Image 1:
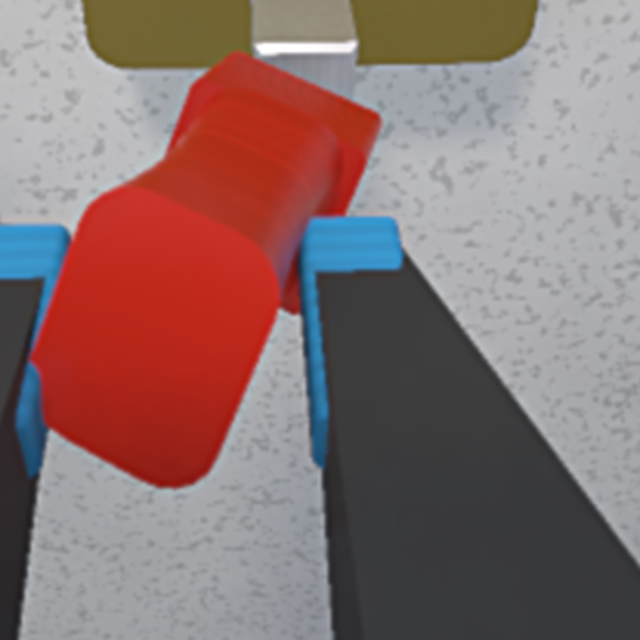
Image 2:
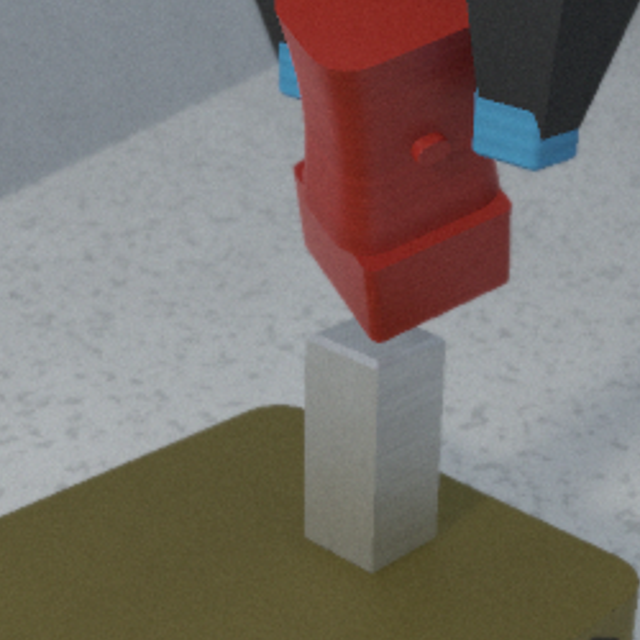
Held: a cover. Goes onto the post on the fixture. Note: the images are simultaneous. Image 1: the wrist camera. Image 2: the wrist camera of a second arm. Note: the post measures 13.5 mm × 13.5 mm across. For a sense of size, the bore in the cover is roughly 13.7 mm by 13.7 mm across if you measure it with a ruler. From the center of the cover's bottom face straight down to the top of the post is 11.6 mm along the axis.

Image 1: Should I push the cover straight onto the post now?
No. Swing the cover's back end 14 degrees right and 26 degrees away from the camera, pivoting on its leading end. Roll it 18 degrees counterclockwise, as seen from its back end. Move the cover 4 mm right and 1 mm toward the camera. Then guide it straight on.

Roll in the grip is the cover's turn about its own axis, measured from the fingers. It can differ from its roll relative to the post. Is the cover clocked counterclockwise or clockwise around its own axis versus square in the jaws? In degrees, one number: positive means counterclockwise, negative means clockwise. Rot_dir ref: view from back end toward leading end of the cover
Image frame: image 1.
-22

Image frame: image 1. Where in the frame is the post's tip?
(305, 87)

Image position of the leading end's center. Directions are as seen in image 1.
(278, 154)

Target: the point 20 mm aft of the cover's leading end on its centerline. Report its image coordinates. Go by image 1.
(233, 218)

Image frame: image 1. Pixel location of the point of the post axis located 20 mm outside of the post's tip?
(317, 199)

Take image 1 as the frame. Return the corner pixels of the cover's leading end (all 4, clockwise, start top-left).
(231, 46), (386, 115), (324, 261), (176, 190)

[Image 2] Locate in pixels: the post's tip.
(376, 334)

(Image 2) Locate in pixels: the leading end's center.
(406, 260)

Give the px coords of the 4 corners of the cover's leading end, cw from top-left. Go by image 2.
(300, 240), (434, 180), (514, 281), (375, 347)

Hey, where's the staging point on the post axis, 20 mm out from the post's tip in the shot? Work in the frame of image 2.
(380, 193)

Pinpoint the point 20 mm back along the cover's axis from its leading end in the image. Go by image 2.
(399, 153)

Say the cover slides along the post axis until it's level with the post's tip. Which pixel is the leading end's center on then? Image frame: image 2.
(403, 341)

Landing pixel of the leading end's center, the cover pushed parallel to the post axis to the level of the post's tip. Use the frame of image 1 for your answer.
(274, 93)
